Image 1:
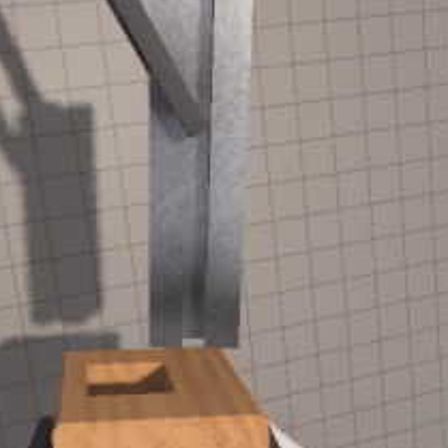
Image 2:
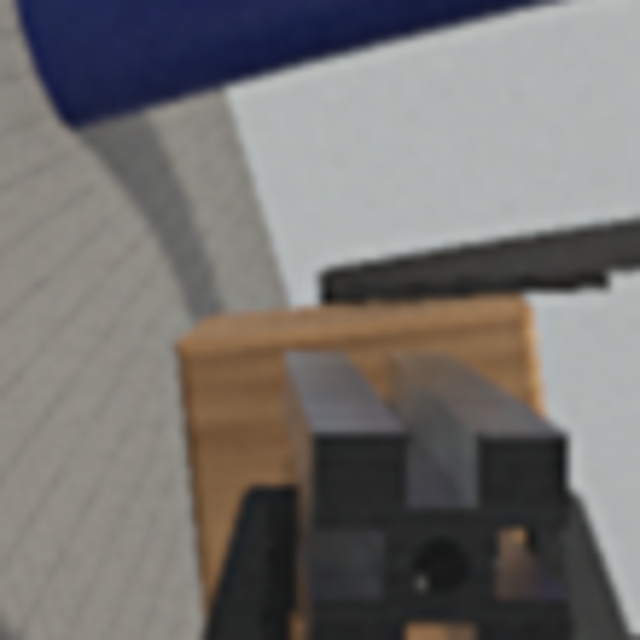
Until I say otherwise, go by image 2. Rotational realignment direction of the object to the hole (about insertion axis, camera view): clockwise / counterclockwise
counterclockwise
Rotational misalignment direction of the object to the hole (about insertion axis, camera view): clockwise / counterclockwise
clockwise
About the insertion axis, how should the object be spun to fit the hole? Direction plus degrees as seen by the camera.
CCW 7°
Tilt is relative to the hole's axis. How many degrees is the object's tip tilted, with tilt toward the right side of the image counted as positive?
-4°
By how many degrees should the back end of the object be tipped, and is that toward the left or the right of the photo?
4°, toward the left.
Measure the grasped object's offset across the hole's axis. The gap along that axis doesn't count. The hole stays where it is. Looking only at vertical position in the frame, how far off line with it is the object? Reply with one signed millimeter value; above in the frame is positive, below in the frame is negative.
+15 mm
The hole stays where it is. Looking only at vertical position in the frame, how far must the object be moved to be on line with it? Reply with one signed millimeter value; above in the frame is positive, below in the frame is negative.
-15 mm
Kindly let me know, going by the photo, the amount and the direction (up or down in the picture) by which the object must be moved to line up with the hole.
Down, 15 mm
